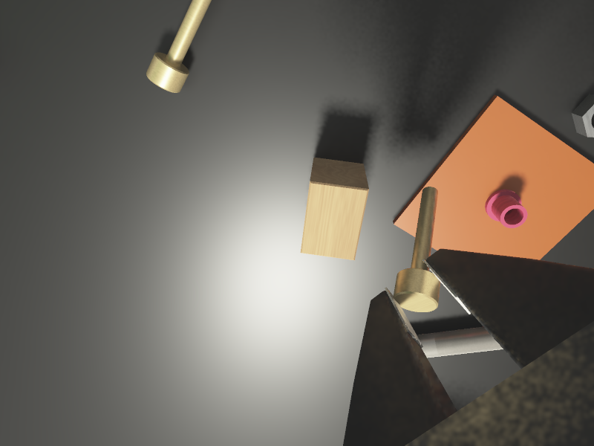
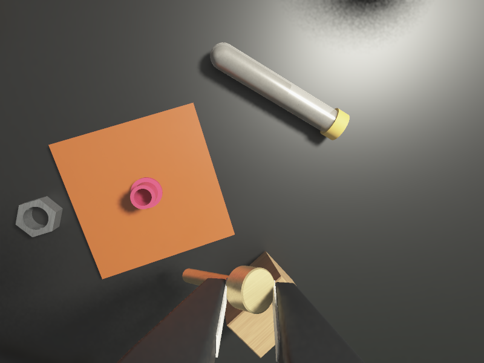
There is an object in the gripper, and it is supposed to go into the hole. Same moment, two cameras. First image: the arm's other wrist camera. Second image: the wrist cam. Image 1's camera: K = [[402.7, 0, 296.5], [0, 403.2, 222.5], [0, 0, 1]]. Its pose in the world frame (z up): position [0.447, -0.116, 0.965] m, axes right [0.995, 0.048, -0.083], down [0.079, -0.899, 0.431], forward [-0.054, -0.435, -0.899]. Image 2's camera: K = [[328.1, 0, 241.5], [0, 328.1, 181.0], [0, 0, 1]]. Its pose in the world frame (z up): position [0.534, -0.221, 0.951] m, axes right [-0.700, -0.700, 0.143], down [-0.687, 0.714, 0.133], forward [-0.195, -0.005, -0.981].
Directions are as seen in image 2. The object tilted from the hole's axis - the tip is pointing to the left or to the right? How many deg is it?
left, 24 degrees

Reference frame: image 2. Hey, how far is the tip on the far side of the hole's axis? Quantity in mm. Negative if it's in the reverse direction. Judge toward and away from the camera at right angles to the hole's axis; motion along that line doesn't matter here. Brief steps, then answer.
Image 2: tip at (188, 275), hole at (142, 197)
Image 1: tip at (430, 191), hole at (513, 216)
Let g be the gap along the axis, d the offset away from image 2's camera, and s the offset to the right in image 2
s ≈ 29.4 mm
In image 2 it looks 15.1 mm out along the axis: 0.23 g + 0.89 d - 0.4 s = 15.1
In image 1 it looks -27.5 mm out along the axis: 0.55 g - 0.77 d - 0.32 s = -27.5
Solving: g = 6.9 mm, d = 28.4 mm
Answer: 28.4

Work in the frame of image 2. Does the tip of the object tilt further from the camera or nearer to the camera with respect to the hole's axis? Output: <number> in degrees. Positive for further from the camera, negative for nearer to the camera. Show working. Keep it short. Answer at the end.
Tip at (188, 275)
50 mm back along its center line: (259, 290)
If it were straight, that would be at (185, 342)
The difference has a component of 53.5 px nearer to the camera
At about 2.97 px/mm, that's 53.5 / 2.97 = 18.0 mm
Its back end leans asin(18.0 / 50) = 21° that way, so its tip points further from the camera
Answer: 21
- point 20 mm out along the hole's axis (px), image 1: (534, 238)
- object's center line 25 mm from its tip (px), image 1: (423, 242)
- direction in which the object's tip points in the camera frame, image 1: [0.28, -0.80, 0.53]
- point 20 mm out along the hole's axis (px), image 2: (135, 206)
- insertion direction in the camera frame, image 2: [-0.14, -0.13, 0.98]
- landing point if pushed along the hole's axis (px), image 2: (188, 269)
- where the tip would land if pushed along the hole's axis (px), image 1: (426, 185)

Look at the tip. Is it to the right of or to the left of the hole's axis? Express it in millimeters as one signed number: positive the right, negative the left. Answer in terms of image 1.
-38.7
